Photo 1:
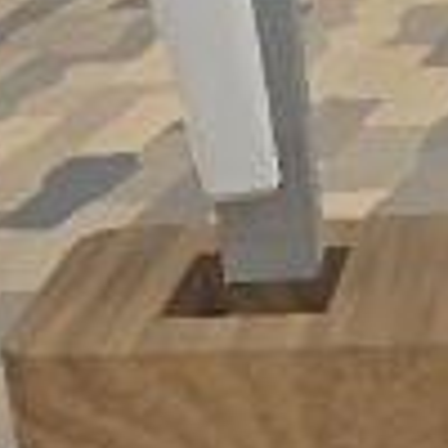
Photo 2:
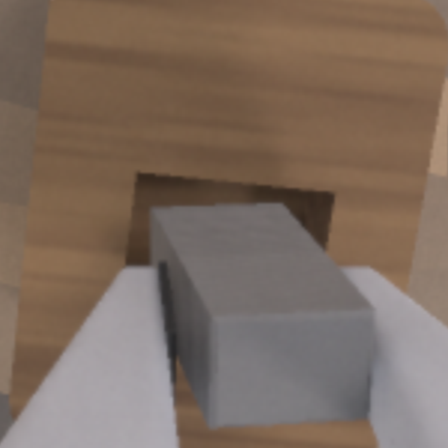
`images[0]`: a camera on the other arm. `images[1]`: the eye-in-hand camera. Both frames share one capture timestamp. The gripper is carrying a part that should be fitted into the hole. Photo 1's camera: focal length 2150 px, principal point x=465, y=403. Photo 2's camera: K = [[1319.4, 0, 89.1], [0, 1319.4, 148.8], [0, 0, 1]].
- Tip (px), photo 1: x=275, y=256
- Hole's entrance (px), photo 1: x=258, y=281
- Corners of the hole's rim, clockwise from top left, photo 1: x=197, y=252, x=352, y=246, x=325, y=313, x=157, y=319
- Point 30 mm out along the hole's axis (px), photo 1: x=229, y=11
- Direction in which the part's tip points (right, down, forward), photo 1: [0.07, 0.88, 0.48]
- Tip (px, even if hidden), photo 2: x=214, y=249
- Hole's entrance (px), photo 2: x=225, y=260
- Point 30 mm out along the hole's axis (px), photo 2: x=261, y=371
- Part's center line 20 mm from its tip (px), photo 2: x=258, y=317
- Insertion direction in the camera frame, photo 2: [-0.01, -0.25, 0.97]
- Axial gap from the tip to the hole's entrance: 2.3 mm
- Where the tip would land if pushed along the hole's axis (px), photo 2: x=212, y=242
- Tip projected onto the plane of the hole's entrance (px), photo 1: x=278, y=275
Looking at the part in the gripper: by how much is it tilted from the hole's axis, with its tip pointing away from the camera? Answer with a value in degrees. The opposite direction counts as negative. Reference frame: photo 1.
6
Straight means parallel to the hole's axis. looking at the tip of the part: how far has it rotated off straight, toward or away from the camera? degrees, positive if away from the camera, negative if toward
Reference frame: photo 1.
+6°
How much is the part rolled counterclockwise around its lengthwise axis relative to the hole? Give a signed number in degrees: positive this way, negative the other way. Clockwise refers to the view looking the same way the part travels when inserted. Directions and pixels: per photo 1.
6
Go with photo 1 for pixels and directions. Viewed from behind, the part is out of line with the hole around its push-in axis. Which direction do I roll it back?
Clockwise
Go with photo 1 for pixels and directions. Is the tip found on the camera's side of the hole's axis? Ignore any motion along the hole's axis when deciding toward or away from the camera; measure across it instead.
No
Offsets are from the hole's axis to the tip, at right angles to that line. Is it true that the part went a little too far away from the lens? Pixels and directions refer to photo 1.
Yes
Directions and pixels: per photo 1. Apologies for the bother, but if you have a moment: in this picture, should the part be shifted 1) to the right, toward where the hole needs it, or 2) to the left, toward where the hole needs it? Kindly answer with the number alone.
2
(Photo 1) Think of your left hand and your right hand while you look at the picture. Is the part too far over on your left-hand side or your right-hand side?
It's too far over on the right-hand side.
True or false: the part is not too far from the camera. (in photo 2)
True
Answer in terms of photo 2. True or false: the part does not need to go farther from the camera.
False
